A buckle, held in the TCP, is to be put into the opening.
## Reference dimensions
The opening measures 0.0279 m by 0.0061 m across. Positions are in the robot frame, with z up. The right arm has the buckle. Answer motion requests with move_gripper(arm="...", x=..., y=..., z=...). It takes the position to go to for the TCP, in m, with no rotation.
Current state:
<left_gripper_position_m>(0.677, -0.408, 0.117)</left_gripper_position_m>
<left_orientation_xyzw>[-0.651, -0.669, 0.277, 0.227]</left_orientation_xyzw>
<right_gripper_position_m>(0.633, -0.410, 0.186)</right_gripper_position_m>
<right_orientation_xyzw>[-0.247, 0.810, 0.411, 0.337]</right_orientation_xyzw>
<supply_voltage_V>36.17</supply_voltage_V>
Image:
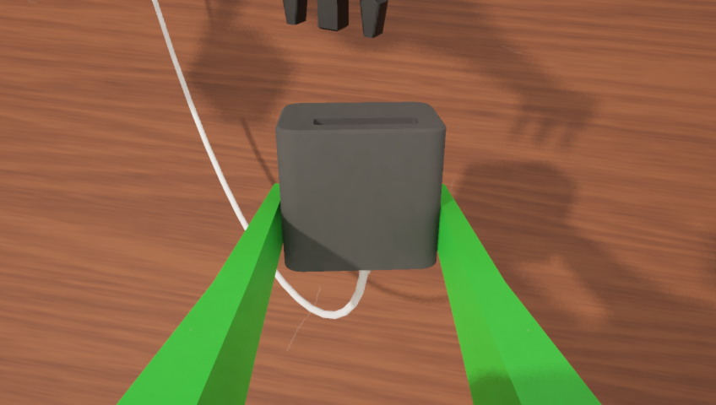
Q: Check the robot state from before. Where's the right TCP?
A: (0.633, -0.410, 0.186)
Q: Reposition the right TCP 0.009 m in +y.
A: move_gripper(arm="right", x=0.633, y=-0.401, z=0.186)
